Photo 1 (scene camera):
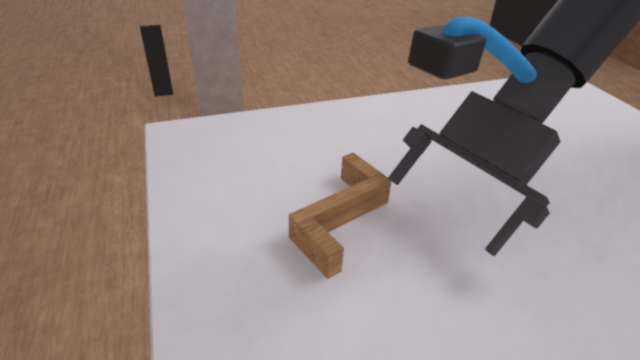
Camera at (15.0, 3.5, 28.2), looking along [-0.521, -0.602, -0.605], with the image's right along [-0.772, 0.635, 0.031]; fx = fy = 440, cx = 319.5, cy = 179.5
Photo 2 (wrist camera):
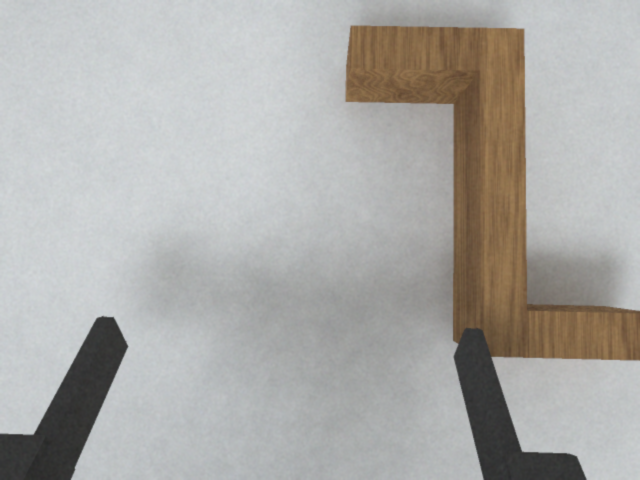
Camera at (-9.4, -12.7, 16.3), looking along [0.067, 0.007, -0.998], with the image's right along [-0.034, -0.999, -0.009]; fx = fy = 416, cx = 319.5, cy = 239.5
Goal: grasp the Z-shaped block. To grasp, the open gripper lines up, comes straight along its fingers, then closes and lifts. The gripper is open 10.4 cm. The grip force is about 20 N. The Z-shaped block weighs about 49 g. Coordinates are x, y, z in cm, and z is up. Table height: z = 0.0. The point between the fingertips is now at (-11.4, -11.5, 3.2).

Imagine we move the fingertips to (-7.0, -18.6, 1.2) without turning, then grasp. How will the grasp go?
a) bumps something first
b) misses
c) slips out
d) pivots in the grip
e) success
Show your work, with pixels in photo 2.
Open fingertips: (340, 193) and (626, 201)
Their height above the table: 1.2 cm
Way in: clear.
The fingers overlap it by 3.0 cm from their tips.
Width at the pads: 1.4 cm
Once gripped, the pads press on it head-on.
Weight: about 49 g
Center of mass: (486, 195)
The pads can hold that.
Answer: e

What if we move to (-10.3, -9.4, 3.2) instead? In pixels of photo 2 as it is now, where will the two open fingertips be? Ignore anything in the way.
(57, 296) and (388, 306)

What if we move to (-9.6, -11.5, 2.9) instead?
(128, 270) and (451, 279)

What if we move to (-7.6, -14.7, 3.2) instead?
(223, 205) and (552, 215)
